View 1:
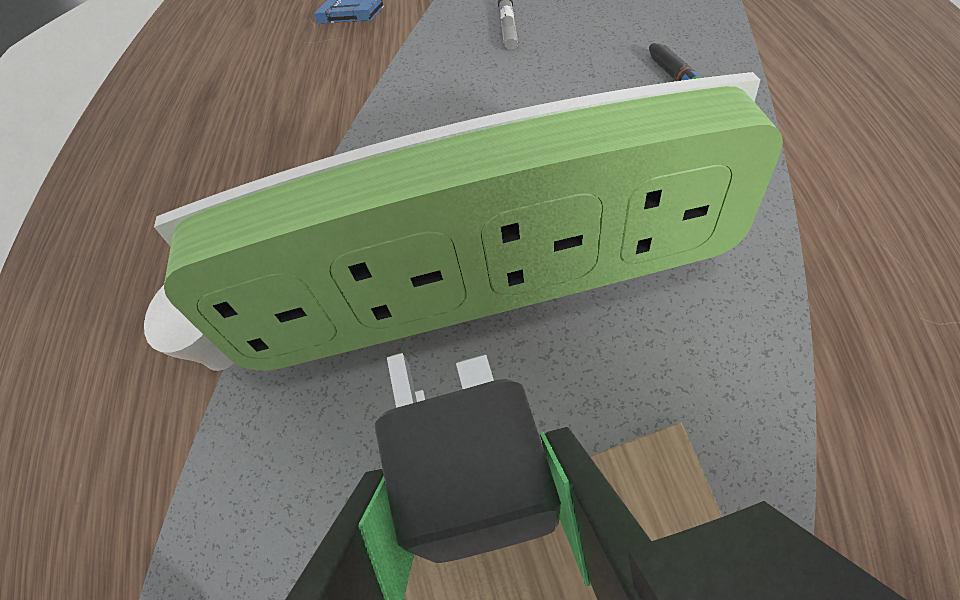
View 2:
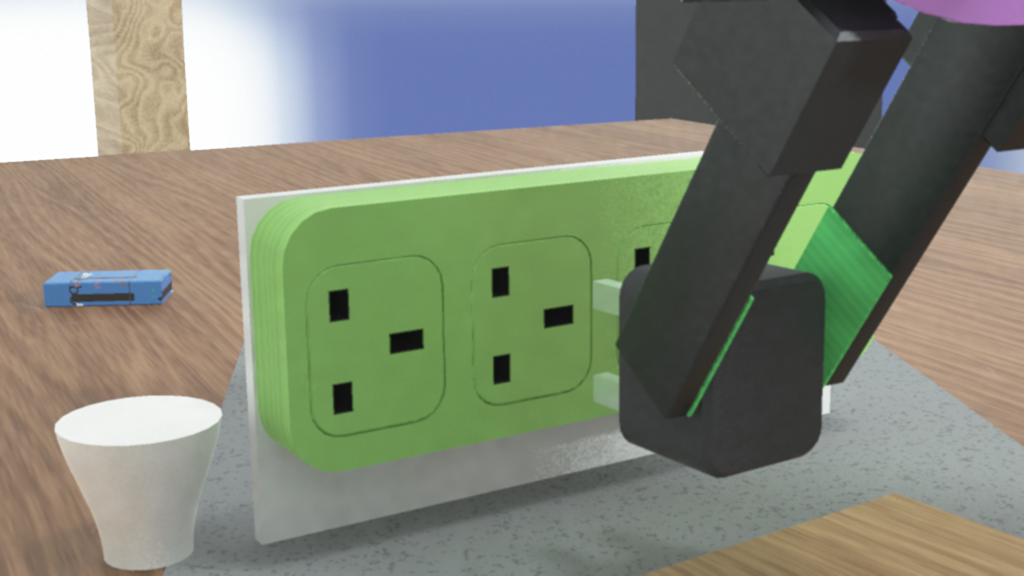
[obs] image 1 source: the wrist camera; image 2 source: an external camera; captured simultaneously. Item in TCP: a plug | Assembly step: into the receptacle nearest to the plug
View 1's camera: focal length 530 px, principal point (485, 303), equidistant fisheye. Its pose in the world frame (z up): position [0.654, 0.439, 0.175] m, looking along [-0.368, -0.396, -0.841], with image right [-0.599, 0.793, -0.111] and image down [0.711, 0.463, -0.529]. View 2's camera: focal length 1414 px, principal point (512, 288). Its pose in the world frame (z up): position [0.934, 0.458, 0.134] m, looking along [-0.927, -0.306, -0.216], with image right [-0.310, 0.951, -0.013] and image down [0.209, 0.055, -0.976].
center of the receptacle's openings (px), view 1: (402, 285)
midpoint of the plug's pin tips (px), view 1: (443, 368)
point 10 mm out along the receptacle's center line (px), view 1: (407, 313)
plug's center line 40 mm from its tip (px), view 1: (482, 517)
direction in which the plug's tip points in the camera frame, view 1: [-0.25, -0.80, 0.55]
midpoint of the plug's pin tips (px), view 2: (631, 333)
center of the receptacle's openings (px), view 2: (533, 320)
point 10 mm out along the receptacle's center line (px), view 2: (556, 328)
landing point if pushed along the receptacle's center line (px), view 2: (557, 308)
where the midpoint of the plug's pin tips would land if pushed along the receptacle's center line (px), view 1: (424, 275)

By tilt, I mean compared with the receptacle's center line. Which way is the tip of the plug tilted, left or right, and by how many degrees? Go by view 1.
Left, 2 degrees

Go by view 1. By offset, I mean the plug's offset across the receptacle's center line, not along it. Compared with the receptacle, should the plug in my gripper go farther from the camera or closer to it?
It should go farther from the camera.

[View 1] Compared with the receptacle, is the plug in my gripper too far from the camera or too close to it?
It's too close to the camera.

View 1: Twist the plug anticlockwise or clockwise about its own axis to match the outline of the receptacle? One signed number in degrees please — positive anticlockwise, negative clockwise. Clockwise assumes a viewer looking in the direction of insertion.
0

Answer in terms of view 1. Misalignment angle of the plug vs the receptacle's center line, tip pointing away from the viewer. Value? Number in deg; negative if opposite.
1

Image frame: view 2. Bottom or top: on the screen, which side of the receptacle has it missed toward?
top

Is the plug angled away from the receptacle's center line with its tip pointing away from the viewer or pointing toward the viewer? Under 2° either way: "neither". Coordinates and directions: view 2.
neither

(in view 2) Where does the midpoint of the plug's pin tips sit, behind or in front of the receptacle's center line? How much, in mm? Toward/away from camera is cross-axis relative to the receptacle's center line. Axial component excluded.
behind, 6 mm

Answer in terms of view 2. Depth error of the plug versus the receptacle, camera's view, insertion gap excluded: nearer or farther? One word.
farther
